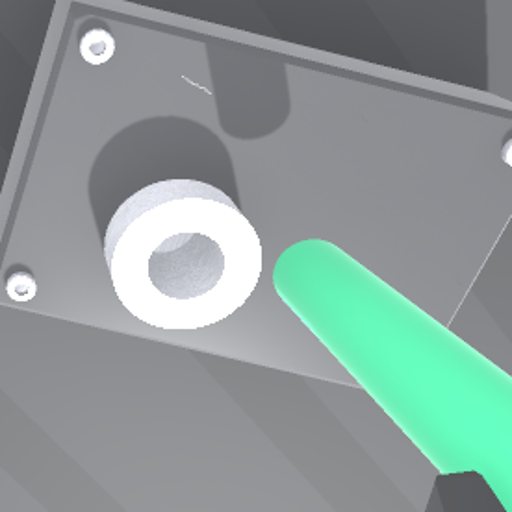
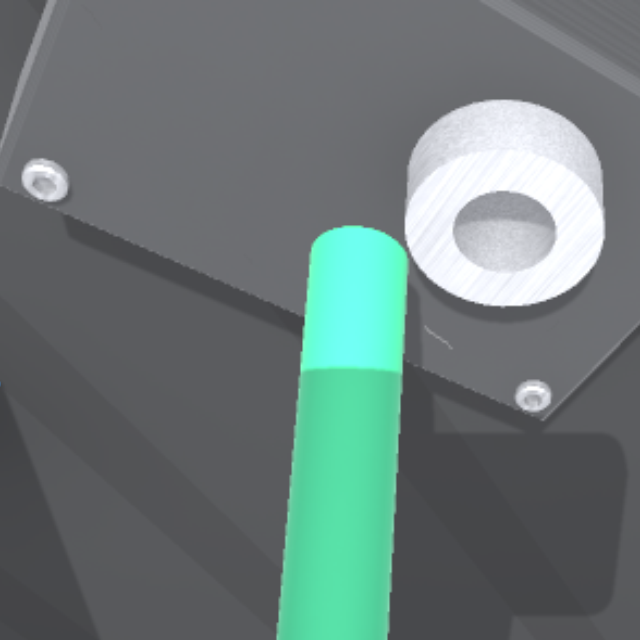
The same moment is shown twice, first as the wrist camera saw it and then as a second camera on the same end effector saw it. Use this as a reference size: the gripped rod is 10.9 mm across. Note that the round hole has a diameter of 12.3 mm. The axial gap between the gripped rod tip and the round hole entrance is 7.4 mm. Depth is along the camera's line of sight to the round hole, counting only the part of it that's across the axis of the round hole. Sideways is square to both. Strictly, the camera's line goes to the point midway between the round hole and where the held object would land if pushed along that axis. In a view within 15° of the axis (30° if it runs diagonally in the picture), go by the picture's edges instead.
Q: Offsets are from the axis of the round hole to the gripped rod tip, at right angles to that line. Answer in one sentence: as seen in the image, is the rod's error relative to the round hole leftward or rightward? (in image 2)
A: Its error is leftward.

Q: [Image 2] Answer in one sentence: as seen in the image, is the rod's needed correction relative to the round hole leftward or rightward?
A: Its needed correction is rightward.

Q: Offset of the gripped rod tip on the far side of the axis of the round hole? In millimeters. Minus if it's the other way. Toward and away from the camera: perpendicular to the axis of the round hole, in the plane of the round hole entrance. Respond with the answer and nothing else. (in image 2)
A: -1

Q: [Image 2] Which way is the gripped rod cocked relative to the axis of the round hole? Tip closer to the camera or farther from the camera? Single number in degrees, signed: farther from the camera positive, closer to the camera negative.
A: -8

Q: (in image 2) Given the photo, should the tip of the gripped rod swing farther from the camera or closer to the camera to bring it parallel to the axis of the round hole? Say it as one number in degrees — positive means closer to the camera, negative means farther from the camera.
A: -8
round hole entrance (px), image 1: (186, 266)
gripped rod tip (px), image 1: (311, 274)
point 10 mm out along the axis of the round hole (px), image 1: (201, 297)
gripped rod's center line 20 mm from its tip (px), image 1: (370, 328)
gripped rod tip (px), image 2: (359, 259)
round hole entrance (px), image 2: (504, 233)
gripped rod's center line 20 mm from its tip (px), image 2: (348, 409)
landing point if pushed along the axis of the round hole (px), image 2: (363, 214)
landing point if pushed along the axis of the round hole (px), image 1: (292, 252)
